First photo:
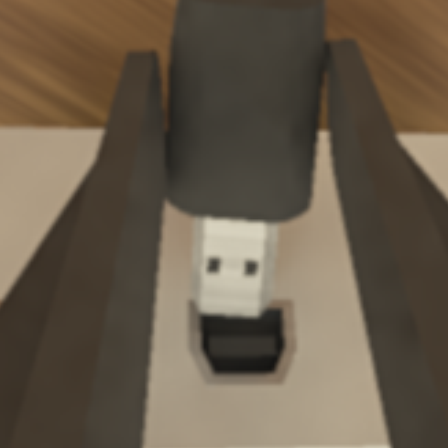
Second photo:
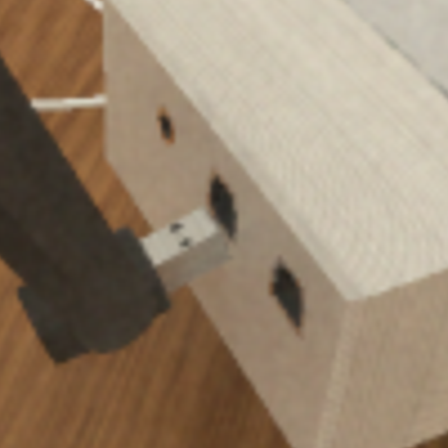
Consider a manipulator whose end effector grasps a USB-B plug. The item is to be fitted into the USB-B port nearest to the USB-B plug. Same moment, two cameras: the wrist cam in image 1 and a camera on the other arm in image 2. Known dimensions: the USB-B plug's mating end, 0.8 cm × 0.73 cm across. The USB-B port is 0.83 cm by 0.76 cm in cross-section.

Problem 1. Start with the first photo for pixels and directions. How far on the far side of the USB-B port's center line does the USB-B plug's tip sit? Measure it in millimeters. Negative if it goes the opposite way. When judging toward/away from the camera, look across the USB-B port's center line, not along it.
4.4
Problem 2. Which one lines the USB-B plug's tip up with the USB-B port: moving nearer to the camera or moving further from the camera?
Nearer
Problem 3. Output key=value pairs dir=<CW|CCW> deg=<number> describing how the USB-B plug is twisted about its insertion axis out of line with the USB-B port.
dir=CW deg=7
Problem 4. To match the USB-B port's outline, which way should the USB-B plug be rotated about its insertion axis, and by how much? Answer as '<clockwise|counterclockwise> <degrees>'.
counterclockwise 7
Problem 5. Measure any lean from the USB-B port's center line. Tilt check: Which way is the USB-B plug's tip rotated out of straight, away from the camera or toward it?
The tip is rotated 18° toward the camera.
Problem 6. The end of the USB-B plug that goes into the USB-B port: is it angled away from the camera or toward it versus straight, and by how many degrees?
Toward the camera, 18°
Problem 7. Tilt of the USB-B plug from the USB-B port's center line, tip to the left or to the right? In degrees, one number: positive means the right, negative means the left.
2
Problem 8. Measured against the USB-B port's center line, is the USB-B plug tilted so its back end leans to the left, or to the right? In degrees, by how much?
2° left
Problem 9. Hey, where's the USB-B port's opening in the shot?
(242, 341)
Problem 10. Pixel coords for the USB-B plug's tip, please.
(231, 294)
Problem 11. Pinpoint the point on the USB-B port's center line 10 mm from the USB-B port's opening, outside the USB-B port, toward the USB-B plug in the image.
(250, 278)
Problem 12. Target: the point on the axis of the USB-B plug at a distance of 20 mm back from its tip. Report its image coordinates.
(244, 114)
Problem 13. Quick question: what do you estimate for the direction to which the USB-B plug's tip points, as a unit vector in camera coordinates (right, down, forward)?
[-0.09, 0.91, 0.41]
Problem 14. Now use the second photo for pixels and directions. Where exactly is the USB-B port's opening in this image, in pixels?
(222, 202)
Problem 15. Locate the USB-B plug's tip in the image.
(216, 230)
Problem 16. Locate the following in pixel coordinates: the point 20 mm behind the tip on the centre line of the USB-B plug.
(106, 289)
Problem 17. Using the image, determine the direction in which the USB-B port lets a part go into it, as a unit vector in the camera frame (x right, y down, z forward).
[0.94, -0.25, 0.23]
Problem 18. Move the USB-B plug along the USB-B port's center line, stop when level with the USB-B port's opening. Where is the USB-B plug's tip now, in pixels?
(223, 228)
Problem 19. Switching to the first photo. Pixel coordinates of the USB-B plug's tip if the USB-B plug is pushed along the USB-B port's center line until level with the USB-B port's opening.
(230, 302)
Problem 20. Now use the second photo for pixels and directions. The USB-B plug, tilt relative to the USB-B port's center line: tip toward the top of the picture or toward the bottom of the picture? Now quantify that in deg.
12° up
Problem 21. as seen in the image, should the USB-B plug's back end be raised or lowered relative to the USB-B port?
it should be raised.
